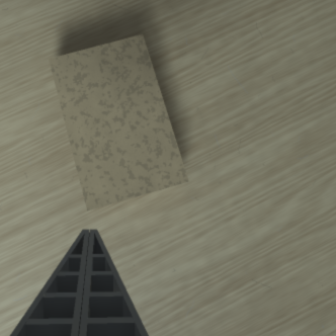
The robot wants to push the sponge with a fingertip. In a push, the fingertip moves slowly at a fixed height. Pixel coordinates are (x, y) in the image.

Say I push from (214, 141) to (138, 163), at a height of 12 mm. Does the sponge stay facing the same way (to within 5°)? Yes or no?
No
